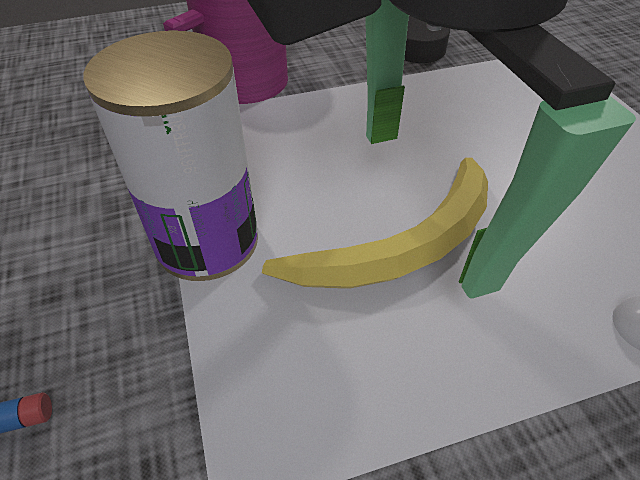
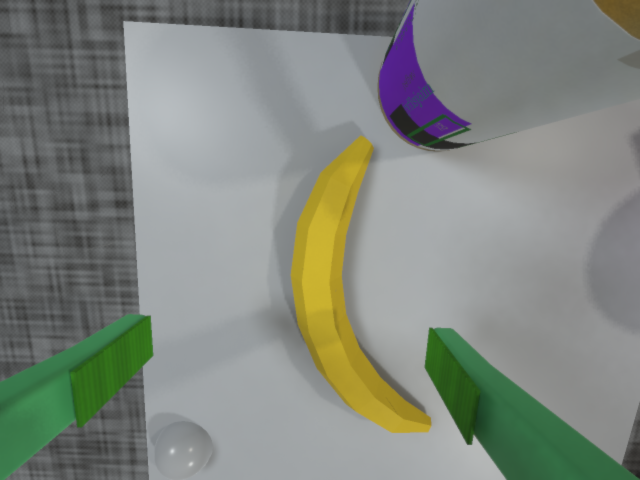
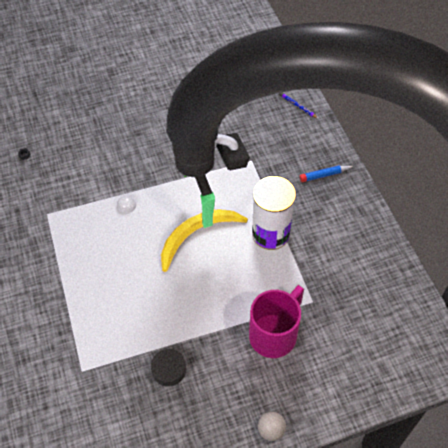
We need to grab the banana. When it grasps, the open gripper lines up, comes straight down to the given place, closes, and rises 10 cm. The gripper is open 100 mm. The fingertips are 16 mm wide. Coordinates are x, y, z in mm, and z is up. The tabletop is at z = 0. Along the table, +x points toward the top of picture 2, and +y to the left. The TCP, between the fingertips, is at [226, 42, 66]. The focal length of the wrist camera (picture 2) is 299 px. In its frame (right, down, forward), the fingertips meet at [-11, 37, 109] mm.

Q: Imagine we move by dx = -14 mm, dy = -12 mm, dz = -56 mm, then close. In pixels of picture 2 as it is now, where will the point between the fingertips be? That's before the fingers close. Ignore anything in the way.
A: [323, 312]

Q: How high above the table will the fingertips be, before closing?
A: 10 mm

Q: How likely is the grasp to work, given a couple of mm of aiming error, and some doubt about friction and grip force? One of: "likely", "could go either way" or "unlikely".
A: could go either way
